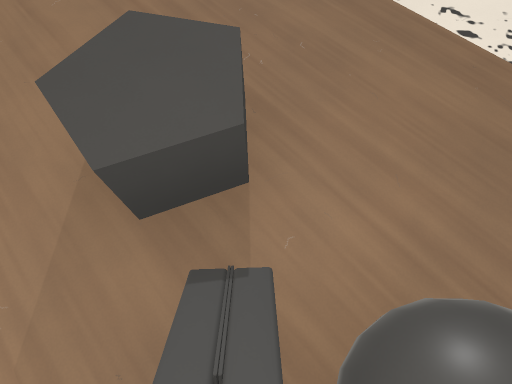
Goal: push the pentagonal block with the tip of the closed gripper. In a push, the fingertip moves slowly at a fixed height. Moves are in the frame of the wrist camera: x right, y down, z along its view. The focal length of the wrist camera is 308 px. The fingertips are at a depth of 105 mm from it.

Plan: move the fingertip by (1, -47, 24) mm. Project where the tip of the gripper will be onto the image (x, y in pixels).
(239, 148)

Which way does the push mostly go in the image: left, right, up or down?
up

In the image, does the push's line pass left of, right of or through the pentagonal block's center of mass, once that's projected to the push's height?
Right of it

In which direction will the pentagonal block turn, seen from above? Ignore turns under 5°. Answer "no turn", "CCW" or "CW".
CCW

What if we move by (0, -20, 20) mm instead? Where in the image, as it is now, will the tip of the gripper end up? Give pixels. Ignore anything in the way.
(235, 214)

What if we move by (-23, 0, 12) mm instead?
(172, 269)

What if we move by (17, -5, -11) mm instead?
(284, 271)
